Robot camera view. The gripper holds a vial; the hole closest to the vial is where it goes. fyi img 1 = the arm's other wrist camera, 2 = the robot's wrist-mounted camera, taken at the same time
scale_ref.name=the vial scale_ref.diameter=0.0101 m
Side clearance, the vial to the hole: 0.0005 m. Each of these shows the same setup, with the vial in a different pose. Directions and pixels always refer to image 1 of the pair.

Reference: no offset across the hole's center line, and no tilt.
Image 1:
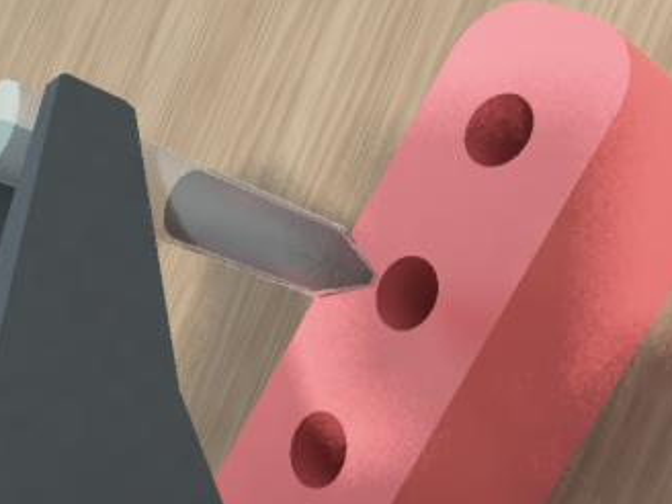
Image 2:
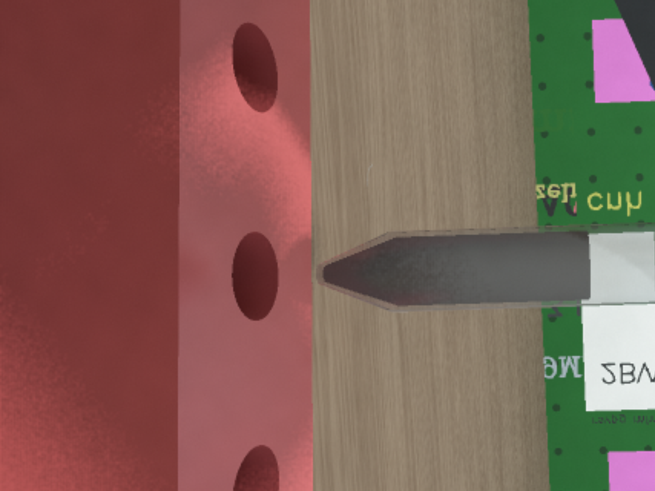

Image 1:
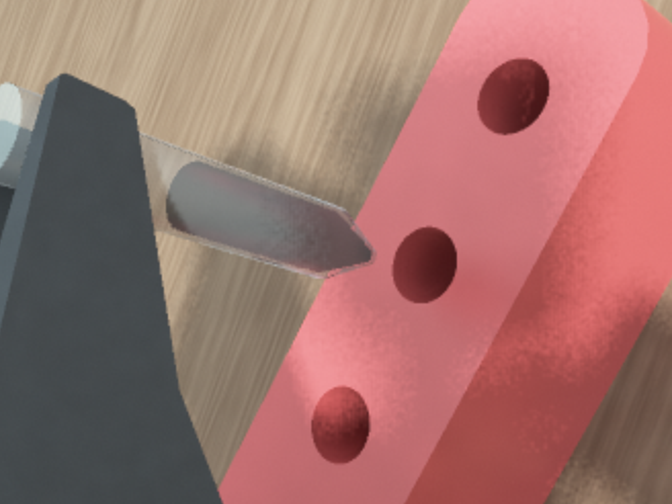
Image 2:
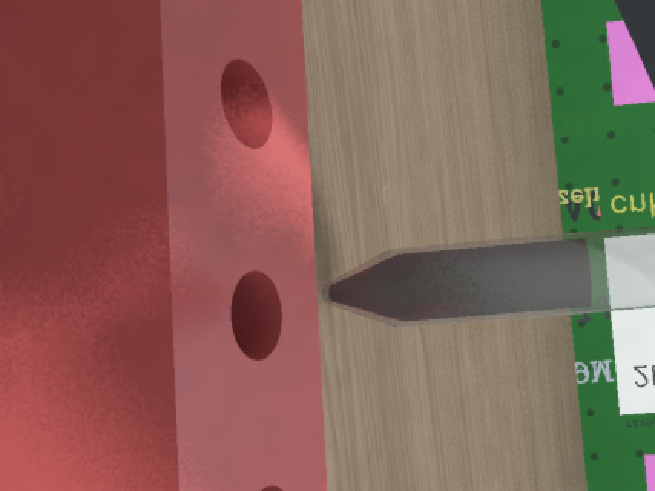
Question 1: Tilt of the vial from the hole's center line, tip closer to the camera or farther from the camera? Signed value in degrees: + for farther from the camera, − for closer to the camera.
0.0
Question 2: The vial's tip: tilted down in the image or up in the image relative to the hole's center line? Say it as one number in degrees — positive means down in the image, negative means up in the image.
0.0
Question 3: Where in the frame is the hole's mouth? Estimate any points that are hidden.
x=423, y=264
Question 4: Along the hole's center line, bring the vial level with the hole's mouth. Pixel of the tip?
x=401, y=267
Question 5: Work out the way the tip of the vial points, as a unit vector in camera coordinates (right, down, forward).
[0.73, 0.26, 0.63]
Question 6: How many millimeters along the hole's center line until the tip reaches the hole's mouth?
7.2 mm
